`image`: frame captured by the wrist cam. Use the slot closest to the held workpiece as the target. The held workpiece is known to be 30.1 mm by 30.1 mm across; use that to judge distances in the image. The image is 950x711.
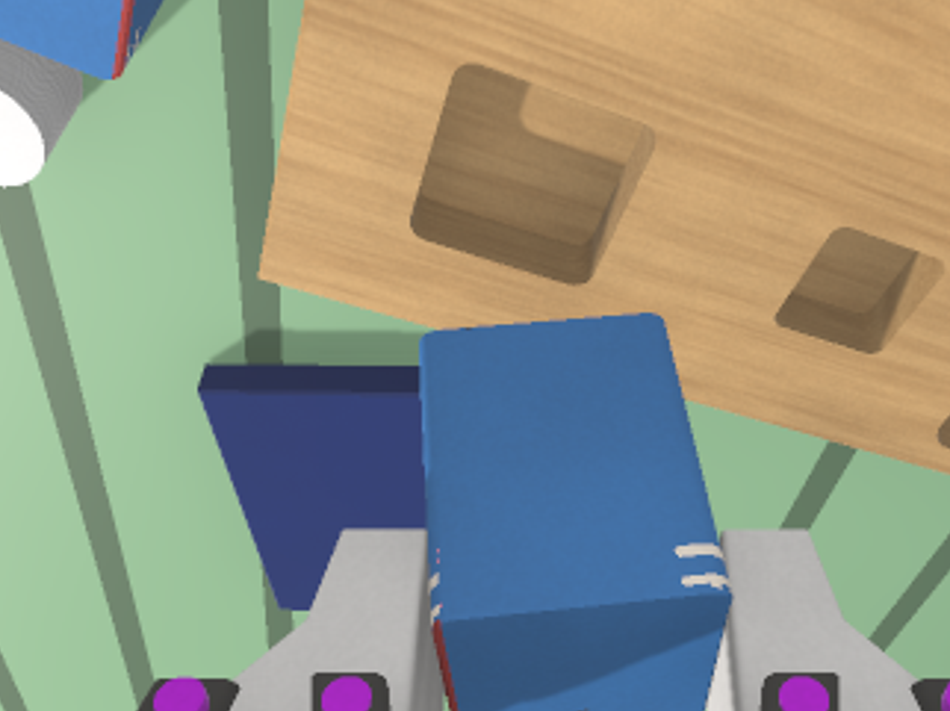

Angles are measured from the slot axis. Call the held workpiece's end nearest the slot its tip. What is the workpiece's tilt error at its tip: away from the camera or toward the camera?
The tip is off by 3° toward the camera.
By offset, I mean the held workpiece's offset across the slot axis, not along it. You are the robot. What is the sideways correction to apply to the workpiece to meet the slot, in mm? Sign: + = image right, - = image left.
-4 mm
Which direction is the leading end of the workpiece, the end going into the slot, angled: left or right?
left
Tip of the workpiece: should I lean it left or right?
Right.
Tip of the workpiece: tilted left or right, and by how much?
Left by 7°
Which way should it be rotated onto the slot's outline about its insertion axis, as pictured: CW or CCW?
CW
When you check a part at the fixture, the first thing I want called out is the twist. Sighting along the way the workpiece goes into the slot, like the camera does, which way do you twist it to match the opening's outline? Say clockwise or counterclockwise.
clockwise
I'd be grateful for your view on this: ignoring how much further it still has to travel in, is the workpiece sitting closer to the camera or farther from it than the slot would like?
farther
